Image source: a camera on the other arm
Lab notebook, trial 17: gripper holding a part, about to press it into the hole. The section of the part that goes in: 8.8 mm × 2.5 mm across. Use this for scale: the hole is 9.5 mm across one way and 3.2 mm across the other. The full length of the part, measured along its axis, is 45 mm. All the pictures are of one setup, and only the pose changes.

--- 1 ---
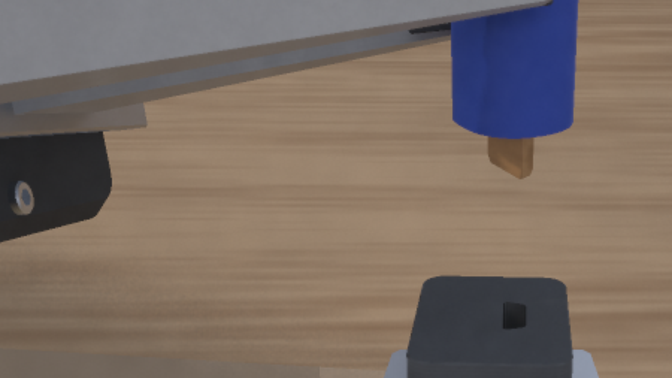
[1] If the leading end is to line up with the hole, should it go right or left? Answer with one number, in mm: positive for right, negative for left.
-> 0.8

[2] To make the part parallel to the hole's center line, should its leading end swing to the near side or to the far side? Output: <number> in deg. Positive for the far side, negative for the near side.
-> -4

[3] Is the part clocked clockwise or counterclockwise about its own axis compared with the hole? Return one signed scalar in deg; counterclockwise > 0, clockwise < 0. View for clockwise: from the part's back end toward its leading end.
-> 32

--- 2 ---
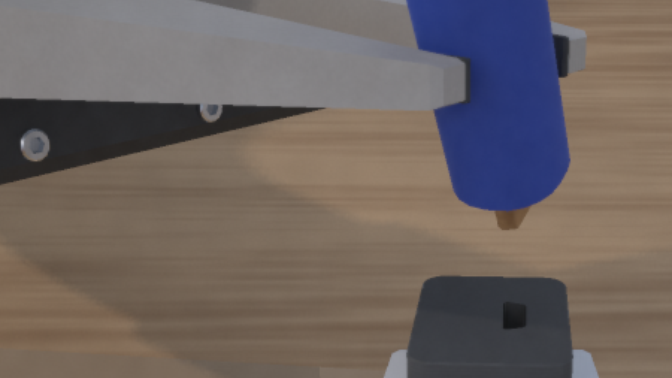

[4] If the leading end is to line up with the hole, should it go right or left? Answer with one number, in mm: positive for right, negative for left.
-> -0.4

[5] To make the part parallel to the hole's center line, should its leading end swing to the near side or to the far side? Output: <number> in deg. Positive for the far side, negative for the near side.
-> -21

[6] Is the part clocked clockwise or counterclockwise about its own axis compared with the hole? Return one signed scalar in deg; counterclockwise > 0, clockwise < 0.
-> -23

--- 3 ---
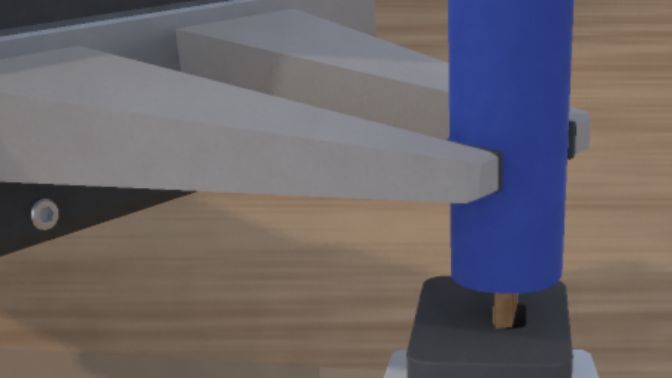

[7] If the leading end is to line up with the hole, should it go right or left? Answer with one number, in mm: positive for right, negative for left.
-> 1.1

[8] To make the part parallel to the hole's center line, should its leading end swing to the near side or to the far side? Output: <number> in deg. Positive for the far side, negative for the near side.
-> -1

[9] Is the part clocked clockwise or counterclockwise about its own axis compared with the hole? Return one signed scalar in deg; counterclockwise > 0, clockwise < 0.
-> -5

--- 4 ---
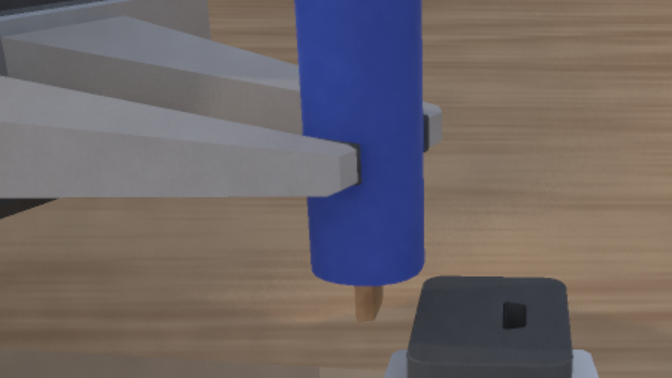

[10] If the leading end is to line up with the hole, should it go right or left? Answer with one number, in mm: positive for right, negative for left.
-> 19.6

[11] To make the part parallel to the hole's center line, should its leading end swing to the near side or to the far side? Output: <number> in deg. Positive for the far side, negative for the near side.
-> 0

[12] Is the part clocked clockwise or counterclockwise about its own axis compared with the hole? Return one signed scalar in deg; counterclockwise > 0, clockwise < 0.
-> -2

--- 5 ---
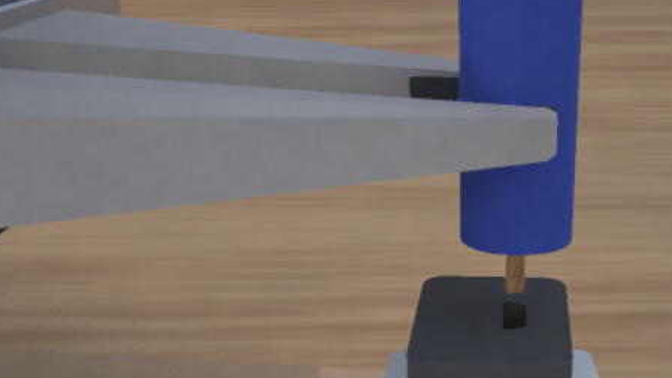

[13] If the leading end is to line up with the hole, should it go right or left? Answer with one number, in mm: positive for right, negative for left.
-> 0.0

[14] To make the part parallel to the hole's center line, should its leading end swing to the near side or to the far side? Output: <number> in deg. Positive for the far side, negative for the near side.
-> 0

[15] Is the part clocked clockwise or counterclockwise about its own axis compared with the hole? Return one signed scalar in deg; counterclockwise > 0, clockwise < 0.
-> 0

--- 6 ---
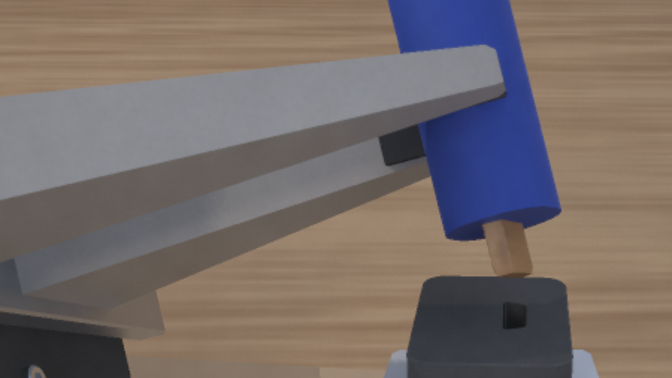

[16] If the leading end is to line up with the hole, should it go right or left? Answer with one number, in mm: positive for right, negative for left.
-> -0.2

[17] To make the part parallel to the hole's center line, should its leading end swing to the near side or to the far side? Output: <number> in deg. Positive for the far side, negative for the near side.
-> 28

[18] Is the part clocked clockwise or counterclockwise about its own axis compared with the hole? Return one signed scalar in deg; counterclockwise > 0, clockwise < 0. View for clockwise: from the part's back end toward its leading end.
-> -20
